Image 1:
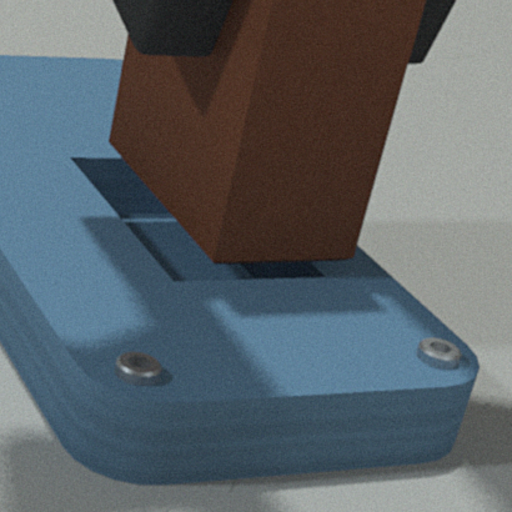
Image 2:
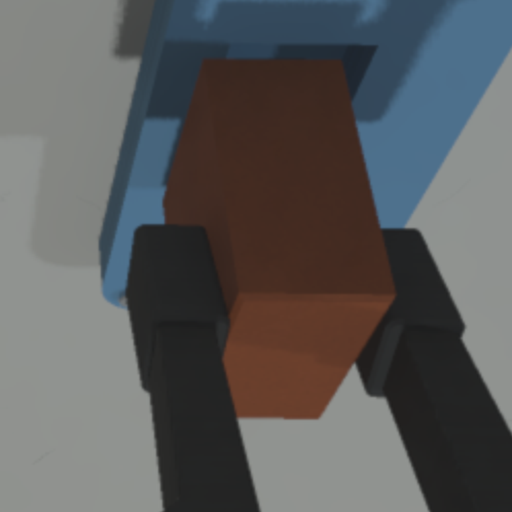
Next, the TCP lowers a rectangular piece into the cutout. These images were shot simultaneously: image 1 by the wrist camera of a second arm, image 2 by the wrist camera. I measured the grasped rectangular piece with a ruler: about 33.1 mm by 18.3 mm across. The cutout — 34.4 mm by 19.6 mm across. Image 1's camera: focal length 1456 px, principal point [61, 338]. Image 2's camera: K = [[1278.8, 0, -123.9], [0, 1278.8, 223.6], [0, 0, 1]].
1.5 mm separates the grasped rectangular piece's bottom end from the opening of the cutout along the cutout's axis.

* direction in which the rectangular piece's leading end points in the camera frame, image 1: [-0.15, 0.86, 0.49]
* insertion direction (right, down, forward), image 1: [-0.15, 0.87, 0.48]
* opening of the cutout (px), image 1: [190, 214]
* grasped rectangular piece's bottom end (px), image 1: [223, 201]
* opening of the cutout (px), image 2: [273, 122]
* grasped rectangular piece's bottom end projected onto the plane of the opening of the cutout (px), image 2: [243, 123]
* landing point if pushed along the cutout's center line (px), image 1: [220, 212]
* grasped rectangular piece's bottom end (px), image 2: [244, 132]
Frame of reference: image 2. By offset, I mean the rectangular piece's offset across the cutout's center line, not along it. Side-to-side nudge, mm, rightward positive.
4 mm
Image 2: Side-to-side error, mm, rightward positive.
-4 mm
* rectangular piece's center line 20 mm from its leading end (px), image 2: [264, 248]
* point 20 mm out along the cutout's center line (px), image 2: [293, 239]
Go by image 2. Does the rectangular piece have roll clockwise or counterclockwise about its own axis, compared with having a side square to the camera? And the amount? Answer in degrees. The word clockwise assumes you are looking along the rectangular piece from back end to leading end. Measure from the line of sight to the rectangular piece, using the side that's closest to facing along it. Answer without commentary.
18° clockwise
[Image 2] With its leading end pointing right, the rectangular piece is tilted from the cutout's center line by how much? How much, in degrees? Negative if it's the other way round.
-1
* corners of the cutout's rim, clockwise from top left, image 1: [69, 157], [204, 158], [326, 277], [173, 281]
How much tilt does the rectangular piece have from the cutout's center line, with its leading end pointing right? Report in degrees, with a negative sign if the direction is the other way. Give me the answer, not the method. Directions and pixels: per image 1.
0
